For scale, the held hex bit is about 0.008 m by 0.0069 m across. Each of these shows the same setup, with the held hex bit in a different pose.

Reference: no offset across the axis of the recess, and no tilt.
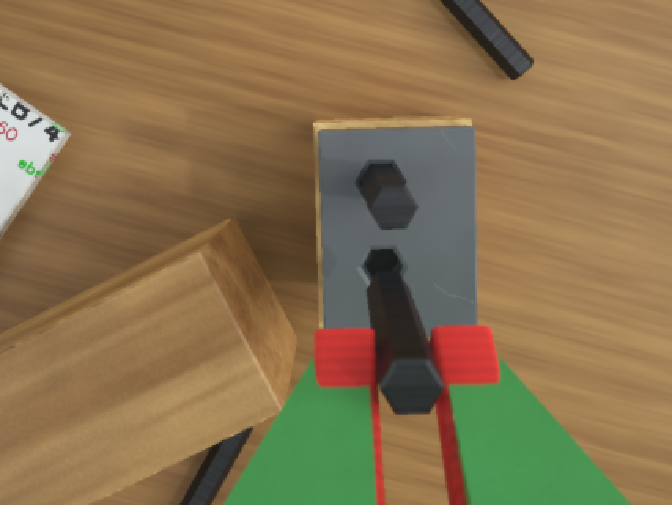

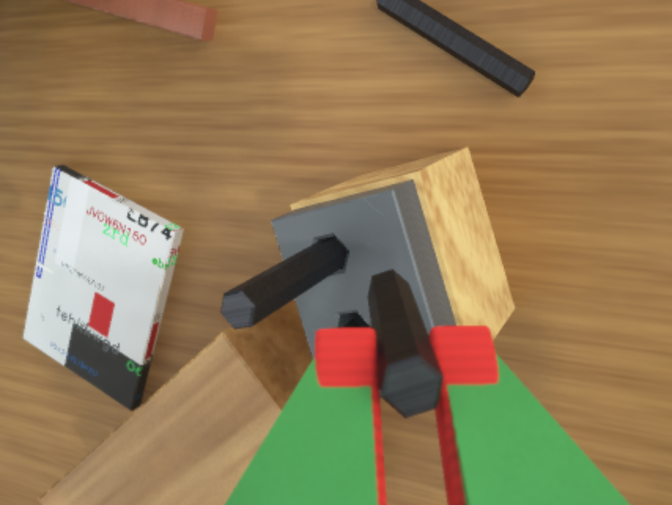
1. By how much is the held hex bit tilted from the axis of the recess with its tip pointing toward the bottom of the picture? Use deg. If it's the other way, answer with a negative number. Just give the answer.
+6

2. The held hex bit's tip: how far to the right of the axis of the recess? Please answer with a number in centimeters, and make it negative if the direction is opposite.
+1.8

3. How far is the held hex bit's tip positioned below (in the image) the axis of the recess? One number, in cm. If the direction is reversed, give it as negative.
-2.0

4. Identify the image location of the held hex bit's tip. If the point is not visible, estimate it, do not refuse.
(388, 289)

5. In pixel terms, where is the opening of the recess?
(351, 330)

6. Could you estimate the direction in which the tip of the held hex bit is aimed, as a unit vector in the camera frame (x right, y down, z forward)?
[0.02, -0.08, 1.00]

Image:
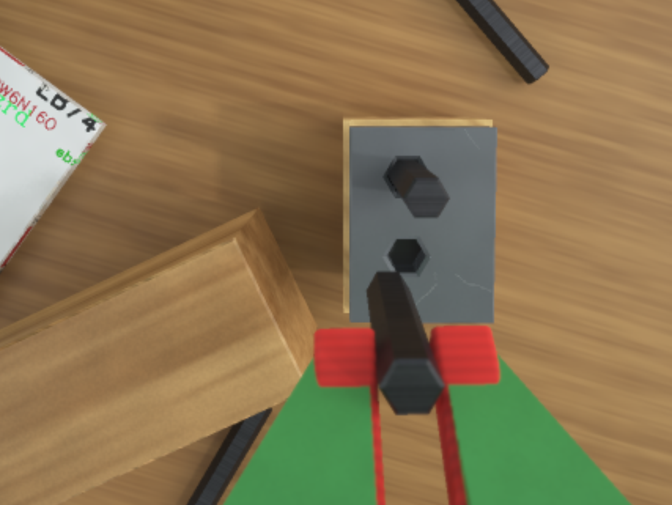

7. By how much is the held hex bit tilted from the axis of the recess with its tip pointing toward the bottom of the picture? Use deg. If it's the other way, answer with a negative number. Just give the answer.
0

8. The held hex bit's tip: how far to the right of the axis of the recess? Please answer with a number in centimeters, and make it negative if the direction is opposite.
-0.6

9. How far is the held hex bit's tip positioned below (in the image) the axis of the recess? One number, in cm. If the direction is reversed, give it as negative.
0.0

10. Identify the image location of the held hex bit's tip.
(387, 289)

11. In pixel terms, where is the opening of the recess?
(406, 256)

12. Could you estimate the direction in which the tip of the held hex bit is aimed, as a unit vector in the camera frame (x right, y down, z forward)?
[0.02, -0.08, 1.00]

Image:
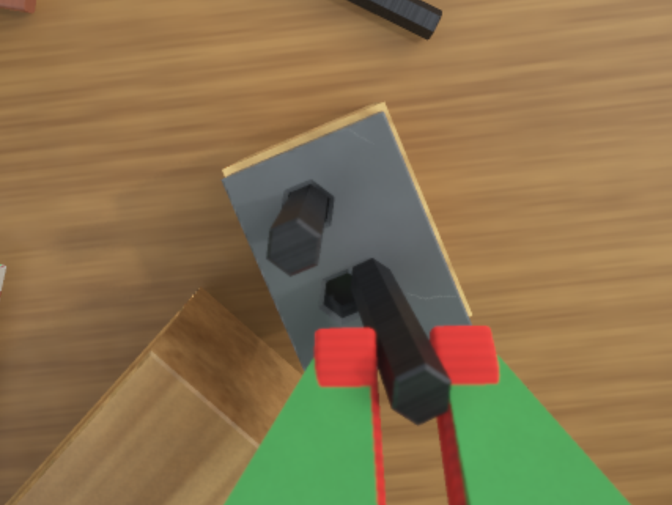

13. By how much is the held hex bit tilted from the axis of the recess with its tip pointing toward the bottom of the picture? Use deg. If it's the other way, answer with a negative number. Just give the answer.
-4

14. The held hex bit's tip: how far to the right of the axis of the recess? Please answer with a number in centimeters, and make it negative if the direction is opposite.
+0.5

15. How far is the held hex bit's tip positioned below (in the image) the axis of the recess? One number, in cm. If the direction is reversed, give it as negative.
-0.4

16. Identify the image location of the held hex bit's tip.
(369, 278)

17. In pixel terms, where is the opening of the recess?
(345, 296)

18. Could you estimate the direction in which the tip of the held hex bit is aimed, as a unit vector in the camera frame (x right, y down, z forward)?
[-0.08, -0.15, 0.99]
